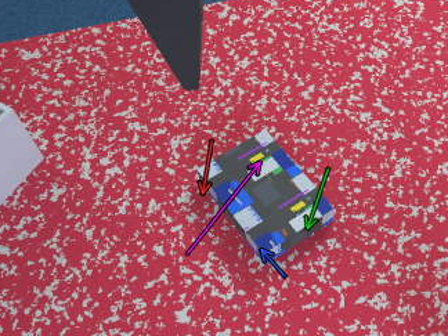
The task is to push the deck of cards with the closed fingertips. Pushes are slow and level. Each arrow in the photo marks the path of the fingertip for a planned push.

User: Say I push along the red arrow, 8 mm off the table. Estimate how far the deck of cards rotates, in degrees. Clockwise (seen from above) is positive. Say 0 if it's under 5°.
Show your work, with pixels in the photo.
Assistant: The push goes from (211, 140) to (202, 193).
In the photo, it goes mostly down.
The center of mass is at (265, 194).
The push's line passes left of the center of mass.
Pushing down, left of the center of mass, turns it counterclockwise.
Answer: -23
